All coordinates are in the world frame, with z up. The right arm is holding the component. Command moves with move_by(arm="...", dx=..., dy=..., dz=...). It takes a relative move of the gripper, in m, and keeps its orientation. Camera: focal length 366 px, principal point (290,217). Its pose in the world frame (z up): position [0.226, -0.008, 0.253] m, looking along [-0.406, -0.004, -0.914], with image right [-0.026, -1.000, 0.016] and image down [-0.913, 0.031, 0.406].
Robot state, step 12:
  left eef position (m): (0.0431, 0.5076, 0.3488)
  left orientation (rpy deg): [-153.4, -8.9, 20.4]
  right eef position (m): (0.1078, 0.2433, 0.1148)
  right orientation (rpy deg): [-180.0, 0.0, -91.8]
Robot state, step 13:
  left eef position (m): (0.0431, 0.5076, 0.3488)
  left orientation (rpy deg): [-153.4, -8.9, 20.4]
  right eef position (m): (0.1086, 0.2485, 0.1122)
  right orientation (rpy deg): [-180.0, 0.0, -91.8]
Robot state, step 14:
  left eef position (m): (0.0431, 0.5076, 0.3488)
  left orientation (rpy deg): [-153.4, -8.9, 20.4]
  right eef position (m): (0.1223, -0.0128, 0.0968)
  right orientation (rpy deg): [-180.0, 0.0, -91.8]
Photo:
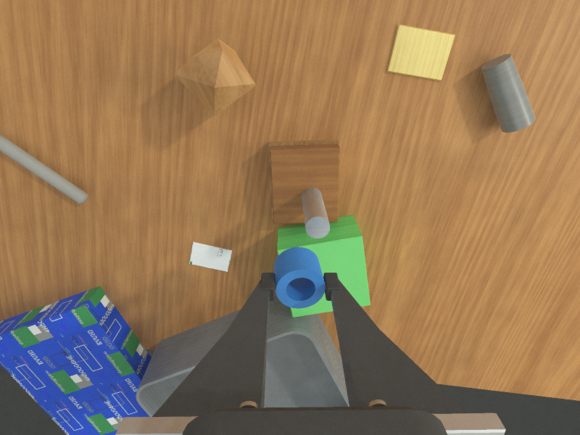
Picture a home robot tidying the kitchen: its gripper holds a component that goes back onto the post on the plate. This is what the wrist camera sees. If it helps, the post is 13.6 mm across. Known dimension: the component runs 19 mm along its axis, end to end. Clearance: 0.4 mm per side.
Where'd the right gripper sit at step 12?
(0.1078, 0.2433, 0.1148)
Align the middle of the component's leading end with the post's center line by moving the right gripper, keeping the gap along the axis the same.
move_by(arm="right", dx=0.0136, dy=-0.0126, dz=0.0000)
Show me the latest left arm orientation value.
[-153.4, -8.9, 20.4]
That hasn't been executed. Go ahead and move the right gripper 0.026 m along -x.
move_by(arm="right", dx=-0.0260, dy=0.0000, dz=0.0000)
